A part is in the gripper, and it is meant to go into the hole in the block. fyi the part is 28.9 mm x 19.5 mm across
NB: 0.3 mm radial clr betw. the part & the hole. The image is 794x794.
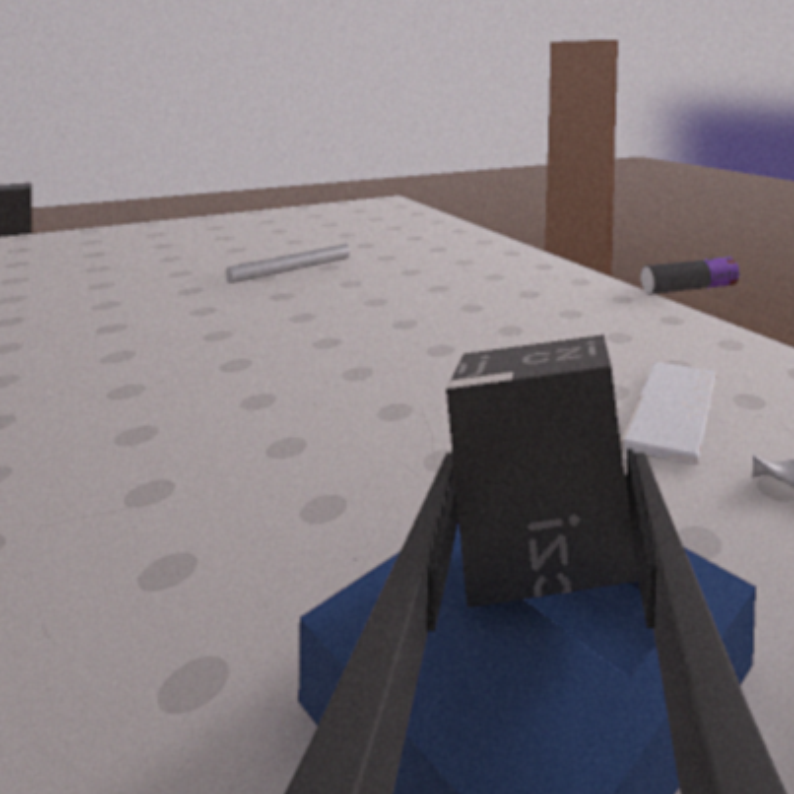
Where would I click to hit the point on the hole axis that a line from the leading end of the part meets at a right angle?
[594, 560]
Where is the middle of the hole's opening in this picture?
[593, 583]
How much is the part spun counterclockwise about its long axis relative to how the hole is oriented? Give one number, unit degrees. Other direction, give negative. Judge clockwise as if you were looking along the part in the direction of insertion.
41.5
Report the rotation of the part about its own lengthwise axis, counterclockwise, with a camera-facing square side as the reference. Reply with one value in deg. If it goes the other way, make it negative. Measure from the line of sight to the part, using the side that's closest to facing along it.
-4.5
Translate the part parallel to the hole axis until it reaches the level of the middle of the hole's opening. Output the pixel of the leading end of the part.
[553, 582]
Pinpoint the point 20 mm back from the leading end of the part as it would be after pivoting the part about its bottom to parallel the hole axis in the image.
[556, 452]
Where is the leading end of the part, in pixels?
[553, 559]
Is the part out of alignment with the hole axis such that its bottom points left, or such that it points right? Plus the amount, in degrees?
8.5° right
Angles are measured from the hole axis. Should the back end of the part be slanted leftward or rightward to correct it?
It should be slanted rightward.
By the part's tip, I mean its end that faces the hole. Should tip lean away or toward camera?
away
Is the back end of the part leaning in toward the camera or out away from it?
away
